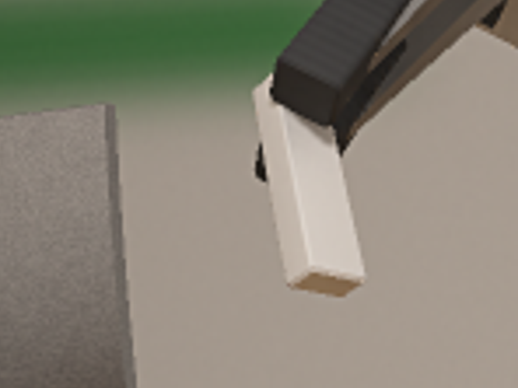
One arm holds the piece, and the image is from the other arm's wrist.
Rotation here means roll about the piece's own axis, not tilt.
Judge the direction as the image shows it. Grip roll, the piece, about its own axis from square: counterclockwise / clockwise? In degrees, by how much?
30° clockwise
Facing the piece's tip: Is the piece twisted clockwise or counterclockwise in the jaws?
Clockwise
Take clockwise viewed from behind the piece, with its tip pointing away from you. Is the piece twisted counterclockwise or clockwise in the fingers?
Counterclockwise
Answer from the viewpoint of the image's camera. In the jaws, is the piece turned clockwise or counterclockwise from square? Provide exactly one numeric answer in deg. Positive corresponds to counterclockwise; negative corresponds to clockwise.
-30
